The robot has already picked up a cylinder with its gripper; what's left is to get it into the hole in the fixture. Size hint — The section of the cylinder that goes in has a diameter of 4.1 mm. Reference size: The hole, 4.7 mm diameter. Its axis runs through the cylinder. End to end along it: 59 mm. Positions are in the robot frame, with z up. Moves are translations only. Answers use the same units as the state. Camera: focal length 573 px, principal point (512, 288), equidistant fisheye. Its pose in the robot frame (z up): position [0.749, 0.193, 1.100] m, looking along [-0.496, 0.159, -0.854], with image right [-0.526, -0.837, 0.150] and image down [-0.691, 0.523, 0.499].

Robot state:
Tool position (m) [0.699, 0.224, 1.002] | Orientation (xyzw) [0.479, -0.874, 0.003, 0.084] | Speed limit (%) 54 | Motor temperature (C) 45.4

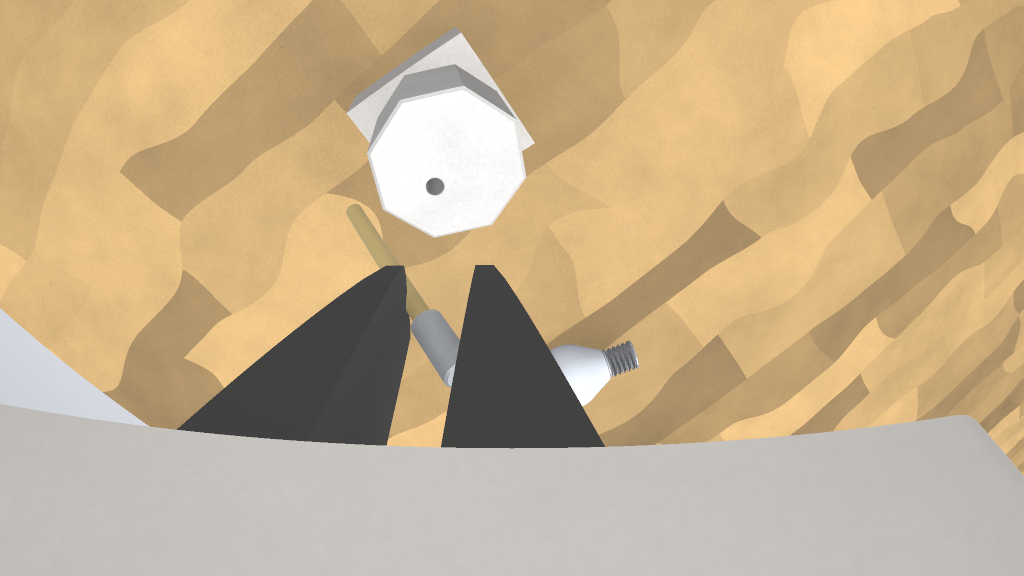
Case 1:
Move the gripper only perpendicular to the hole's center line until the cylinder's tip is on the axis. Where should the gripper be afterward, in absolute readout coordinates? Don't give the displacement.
[0.690, 0.206, 1.002]
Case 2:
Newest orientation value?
[0.479, -0.874, 0.003, 0.084]
